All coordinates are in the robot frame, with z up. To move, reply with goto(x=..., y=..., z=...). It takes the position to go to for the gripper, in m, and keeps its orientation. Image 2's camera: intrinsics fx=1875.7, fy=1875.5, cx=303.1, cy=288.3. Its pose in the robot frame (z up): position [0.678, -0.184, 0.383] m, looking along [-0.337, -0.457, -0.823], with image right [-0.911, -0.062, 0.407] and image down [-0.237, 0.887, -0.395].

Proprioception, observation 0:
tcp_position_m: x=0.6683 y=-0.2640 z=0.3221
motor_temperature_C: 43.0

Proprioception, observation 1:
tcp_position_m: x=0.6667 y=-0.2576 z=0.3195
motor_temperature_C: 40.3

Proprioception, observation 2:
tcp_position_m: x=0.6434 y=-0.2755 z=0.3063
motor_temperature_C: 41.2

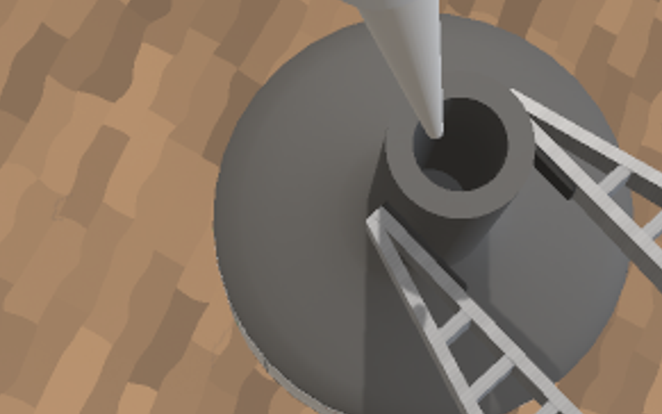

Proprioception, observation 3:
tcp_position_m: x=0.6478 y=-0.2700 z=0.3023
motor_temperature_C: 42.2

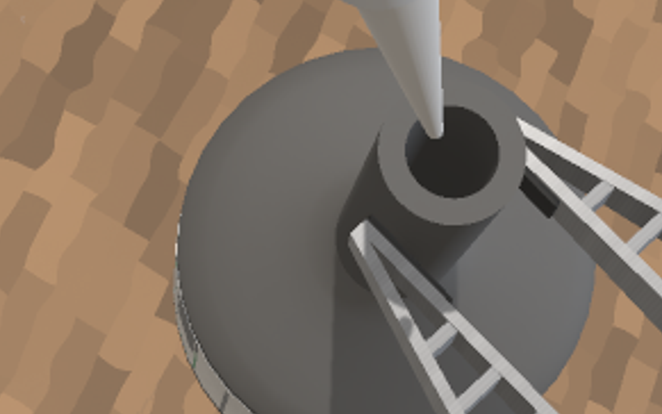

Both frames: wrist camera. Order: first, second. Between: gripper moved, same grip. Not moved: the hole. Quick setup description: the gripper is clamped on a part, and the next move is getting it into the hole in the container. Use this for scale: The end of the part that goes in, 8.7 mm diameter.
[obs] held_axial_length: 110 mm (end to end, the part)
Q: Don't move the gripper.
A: goto(x=0.6478, y=-0.2700, z=0.3023)
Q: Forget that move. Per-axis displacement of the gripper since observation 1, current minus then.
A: x=-0.0189 y=-0.0124 z=-0.0172
